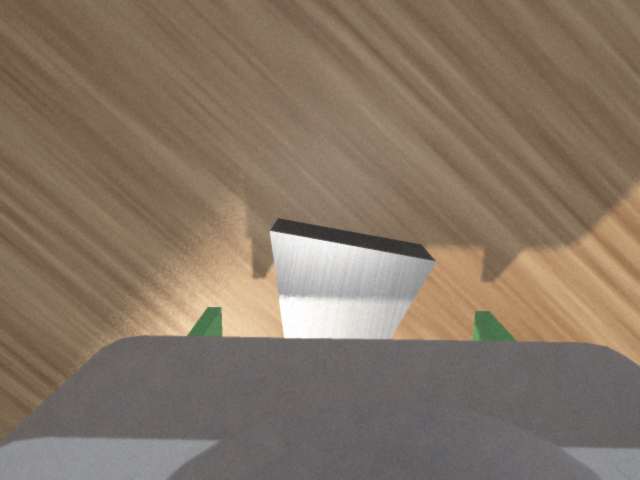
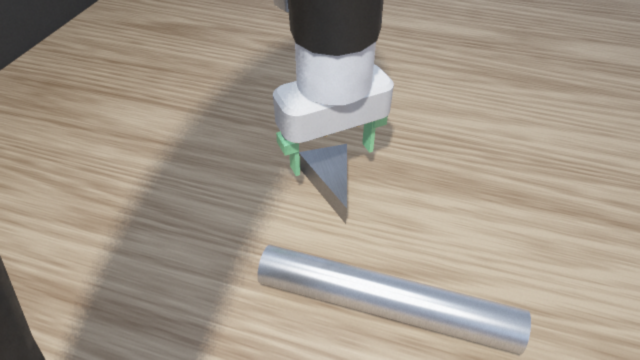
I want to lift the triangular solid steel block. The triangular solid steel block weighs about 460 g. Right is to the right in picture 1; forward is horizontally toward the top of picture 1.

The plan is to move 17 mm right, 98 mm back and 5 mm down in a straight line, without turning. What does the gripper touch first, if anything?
Nothing
